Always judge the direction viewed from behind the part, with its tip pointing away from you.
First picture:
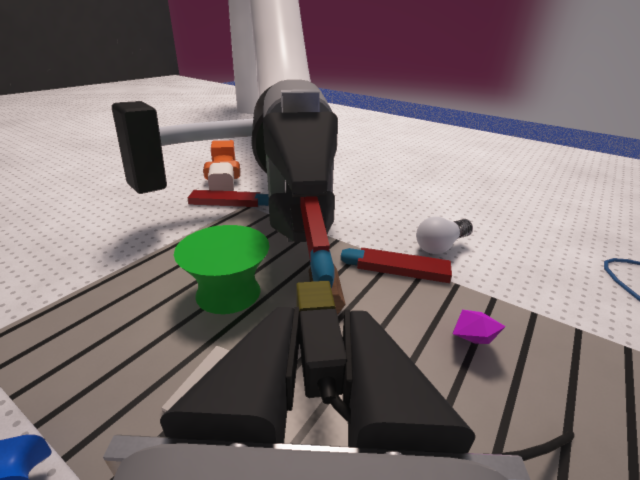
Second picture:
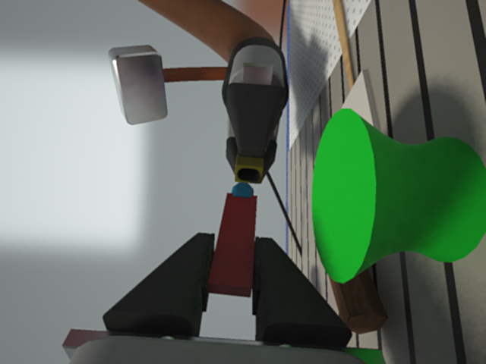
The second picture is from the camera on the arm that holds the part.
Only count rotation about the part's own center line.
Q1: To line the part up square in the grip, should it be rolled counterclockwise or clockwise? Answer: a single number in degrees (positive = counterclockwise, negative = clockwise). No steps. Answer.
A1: 0
